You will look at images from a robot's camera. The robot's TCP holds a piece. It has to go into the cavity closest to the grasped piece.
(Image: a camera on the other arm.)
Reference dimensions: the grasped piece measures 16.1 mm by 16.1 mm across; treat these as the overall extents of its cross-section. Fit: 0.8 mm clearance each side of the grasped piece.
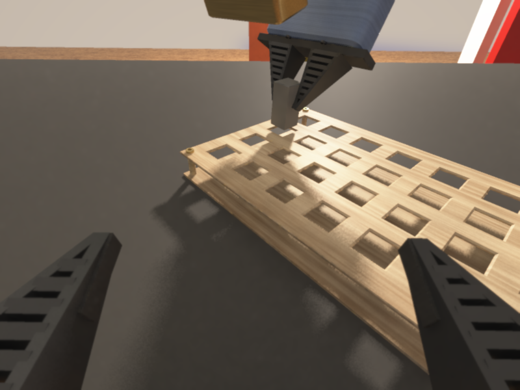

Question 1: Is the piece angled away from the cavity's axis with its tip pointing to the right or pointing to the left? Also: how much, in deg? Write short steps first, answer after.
Tip at (283, 124)
30 mm back along its center line: (287, 89)
If it were straight, that would be at (286, 88)
The difference has a component of 1.3 px to the right
At about 1.27 px/mm, that's 1.3 / 1.27 = 1.0 mm
Its top leans asin(1.0 / 30) = 2° that way, so its tip points to the left
So: left, 2°
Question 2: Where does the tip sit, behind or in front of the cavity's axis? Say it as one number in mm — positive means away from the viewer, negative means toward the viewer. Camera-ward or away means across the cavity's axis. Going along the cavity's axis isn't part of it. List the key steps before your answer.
Tip at (283, 124), cavity at (282, 129)
Gap along the axis ≈ 3.9 mm
Pushed straight in, it lands at (283, 129)
Its miss has a component of 0.5 px away from the viewer
Scale that way ≈ 0.49 px/mm
Offset = 0.5 / 0.49 = 1.0 mm
So: 1.0
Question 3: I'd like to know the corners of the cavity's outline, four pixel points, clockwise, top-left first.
(267, 129), (282, 123), (296, 130), (282, 136)
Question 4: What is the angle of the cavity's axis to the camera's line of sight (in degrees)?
66°
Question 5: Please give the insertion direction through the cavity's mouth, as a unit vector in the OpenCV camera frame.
[-0.02, 0.79, 0.61]
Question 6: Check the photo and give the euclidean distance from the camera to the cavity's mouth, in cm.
24.8 cm
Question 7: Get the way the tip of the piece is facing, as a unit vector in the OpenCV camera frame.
[-0.05, 0.77, 0.63]
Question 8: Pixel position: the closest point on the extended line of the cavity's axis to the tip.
(282, 125)
